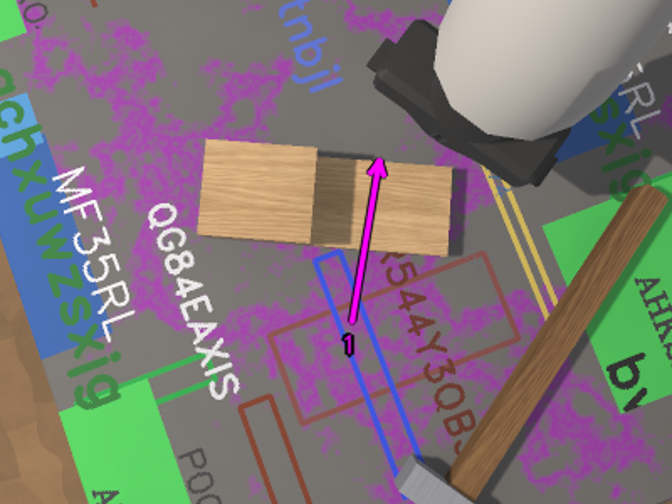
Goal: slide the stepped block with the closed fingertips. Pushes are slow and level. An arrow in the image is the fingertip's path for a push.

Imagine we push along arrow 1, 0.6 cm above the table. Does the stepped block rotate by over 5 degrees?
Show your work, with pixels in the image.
The push goes from (352, 321) to (379, 161).
In the image, it goes mostly up.
The center of mass is at (296, 198).
The push's line passes right of the center of mass.
Pushing up, right of the center of mass, turns it counterclockwise.
Answer: Yes.
